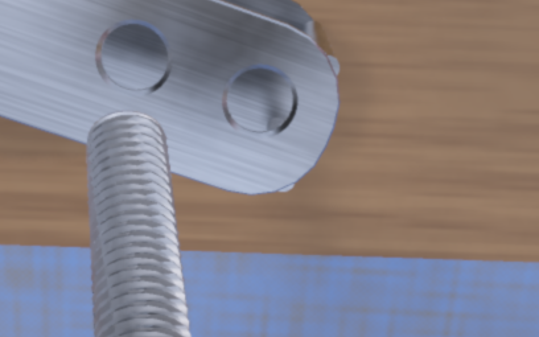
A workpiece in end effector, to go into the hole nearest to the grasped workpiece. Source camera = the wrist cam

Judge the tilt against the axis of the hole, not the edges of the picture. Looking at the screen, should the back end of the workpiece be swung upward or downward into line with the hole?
upward
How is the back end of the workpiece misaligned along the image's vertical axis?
Tilted down
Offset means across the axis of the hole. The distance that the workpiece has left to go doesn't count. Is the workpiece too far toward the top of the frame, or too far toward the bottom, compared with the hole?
Too far toward the bottom
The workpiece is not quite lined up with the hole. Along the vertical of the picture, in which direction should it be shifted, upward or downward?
Upward
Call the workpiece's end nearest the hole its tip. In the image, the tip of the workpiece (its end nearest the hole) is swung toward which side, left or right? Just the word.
left
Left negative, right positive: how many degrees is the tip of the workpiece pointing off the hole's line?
-8°
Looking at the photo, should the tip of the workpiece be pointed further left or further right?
It should be pointed further right.
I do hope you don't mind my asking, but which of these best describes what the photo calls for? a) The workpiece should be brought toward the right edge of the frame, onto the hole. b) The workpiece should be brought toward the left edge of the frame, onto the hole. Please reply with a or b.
b
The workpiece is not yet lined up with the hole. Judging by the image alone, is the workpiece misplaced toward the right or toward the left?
Toward the right
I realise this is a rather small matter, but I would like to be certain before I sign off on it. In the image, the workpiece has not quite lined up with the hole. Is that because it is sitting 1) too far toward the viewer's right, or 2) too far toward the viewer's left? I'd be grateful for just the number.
1
